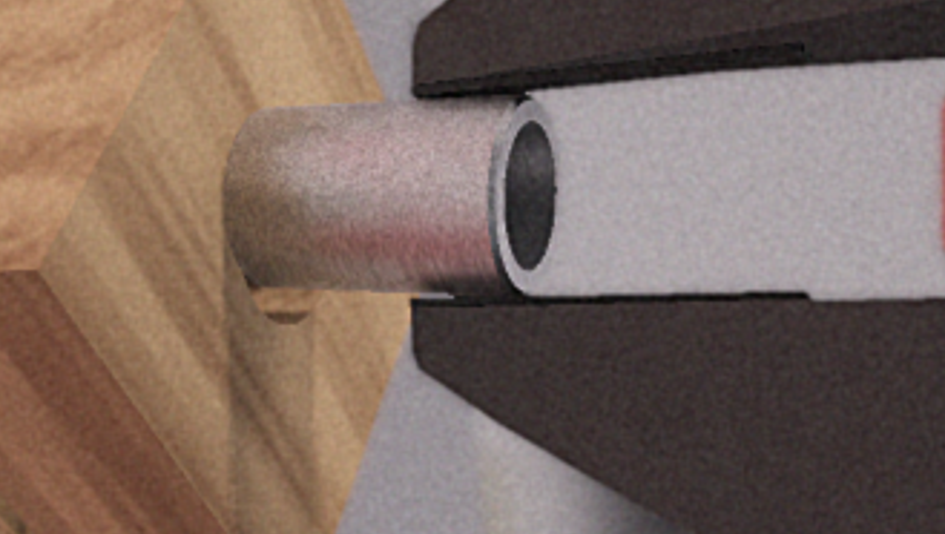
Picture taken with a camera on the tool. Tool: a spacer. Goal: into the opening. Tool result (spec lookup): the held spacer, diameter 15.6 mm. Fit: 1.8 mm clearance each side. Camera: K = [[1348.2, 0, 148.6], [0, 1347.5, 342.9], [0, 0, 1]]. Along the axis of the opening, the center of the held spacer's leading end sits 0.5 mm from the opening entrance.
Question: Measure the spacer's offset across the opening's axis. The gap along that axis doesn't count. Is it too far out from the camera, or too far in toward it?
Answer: Too far in toward the camera, 4 mm.
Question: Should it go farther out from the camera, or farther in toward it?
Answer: Farther out from the camera, 4 mm.
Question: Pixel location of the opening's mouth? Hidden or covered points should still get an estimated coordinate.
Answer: (289, 218)
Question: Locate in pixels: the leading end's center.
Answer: (271, 198)
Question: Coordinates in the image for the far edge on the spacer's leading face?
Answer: (314, 197)
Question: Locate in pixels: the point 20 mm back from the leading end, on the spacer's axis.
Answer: (492, 196)
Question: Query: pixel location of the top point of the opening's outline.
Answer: (286, 110)
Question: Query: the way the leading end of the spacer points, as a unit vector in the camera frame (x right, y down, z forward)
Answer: [-0.81, -0.06, 0.58]
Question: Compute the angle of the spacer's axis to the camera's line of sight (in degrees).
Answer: 60 degrees
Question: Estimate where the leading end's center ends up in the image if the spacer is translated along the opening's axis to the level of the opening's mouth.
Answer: (266, 198)
